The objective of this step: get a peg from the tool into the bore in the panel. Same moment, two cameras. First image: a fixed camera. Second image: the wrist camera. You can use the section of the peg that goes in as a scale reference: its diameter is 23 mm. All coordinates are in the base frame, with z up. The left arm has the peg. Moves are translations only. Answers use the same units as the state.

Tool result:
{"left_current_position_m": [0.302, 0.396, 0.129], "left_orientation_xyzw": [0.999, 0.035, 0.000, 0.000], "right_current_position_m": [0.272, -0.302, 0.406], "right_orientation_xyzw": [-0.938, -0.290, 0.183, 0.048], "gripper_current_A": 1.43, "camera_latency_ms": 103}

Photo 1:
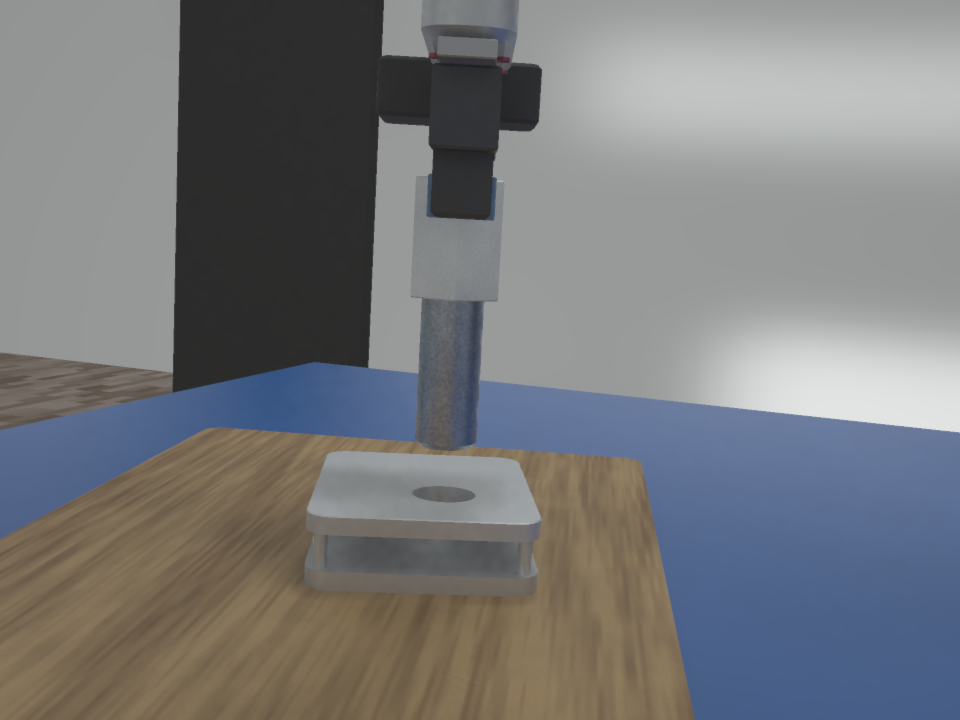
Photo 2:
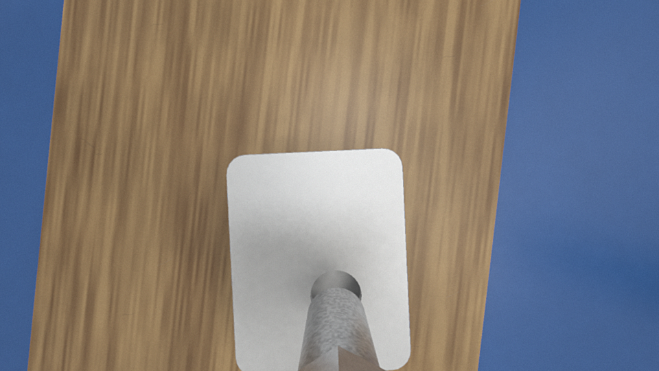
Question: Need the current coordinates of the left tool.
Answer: [0.302, 0.396, 0.129]

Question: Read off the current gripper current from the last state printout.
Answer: 1.43 A
